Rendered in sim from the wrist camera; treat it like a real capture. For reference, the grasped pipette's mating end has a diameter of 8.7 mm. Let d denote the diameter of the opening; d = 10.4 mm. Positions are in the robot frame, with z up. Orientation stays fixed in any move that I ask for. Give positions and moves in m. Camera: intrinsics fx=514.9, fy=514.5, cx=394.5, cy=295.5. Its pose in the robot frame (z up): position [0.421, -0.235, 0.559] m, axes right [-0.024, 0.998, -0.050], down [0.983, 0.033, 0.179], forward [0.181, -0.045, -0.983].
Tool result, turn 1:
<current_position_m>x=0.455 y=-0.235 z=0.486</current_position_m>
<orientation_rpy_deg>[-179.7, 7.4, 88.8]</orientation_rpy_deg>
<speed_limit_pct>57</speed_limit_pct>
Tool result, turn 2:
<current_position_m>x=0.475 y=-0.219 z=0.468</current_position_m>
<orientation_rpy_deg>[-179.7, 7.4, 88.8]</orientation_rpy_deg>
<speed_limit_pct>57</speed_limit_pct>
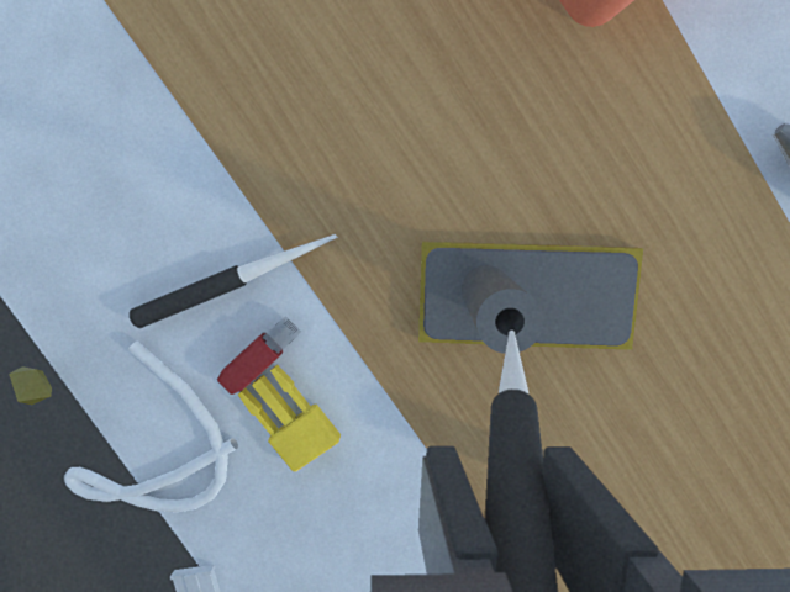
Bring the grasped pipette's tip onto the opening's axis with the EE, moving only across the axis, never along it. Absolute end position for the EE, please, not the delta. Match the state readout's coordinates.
x=0.472 y=-0.219 z=0.468
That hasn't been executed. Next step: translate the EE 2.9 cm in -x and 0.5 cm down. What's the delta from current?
x=-0.029 y=0.000 z=-0.005
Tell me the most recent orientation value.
[-179.7, 7.4, 88.8]
